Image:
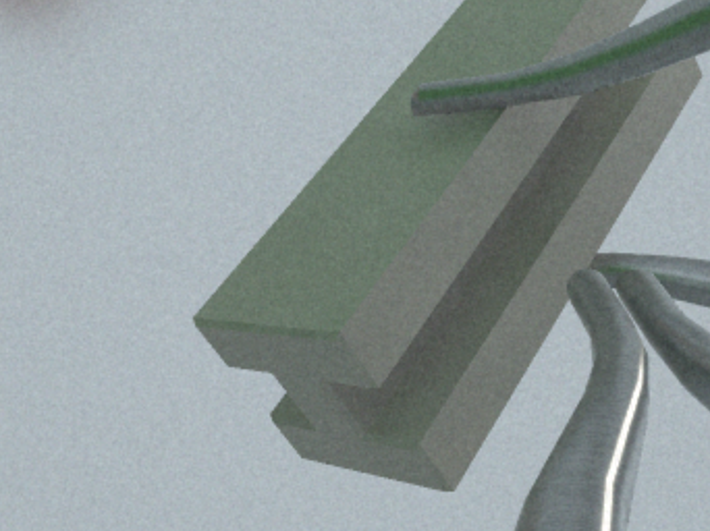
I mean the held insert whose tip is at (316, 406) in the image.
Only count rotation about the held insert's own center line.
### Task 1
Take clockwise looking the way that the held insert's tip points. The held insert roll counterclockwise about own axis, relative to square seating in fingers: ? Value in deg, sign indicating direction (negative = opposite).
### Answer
-17
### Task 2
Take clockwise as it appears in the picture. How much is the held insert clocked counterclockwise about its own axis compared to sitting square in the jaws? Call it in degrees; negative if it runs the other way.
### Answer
17
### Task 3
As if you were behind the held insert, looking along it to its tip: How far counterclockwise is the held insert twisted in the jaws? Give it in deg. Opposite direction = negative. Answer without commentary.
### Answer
-17
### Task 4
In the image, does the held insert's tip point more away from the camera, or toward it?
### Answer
Toward
